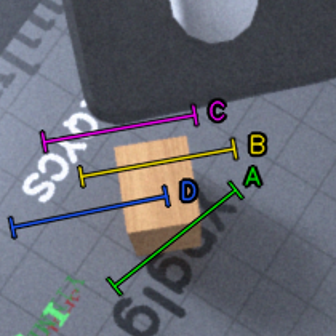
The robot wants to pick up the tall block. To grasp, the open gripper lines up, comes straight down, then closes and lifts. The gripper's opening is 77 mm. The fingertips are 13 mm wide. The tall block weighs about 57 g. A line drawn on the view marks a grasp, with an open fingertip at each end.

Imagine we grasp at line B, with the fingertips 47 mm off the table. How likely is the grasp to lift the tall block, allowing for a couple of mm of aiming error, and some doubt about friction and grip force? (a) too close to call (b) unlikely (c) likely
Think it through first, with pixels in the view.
Open fingertips: [81, 176] and [234, 148]
Way in: clear.
The fingers overlap it by 18 mm from their tips.
Width at the pads: 35 mm
Once gripped, the pads press on it head-on.
Weight: about 57 g
Center of mass: [160, 199], 18 mm horizontally from the middle of where it's gripped
The pads can hold that.
Answer: c
